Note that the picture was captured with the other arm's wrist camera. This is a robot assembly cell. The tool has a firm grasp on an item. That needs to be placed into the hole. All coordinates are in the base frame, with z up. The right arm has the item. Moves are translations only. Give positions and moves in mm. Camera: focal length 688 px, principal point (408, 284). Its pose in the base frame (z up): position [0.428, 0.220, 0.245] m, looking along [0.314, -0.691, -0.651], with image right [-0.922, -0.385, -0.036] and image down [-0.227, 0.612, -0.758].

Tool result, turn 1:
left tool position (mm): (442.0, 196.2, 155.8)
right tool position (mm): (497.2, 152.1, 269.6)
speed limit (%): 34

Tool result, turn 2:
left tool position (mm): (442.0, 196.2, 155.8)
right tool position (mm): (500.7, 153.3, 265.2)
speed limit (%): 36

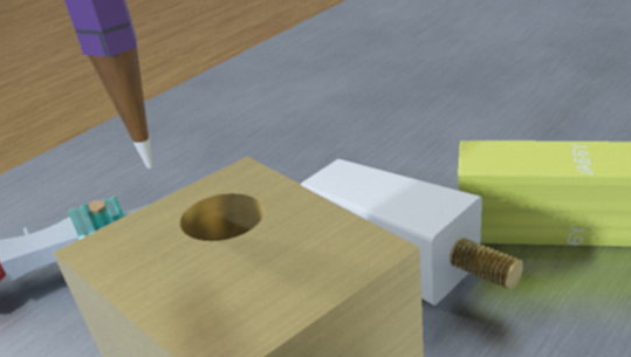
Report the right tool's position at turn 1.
(497.2, 152.1, 269.6)
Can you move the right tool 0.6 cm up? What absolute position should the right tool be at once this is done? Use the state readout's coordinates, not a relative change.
(500.7, 153.3, 271.2)
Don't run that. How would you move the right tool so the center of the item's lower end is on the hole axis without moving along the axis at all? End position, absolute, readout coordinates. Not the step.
(492.5, 149.8, 265.2)
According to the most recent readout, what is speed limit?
36%
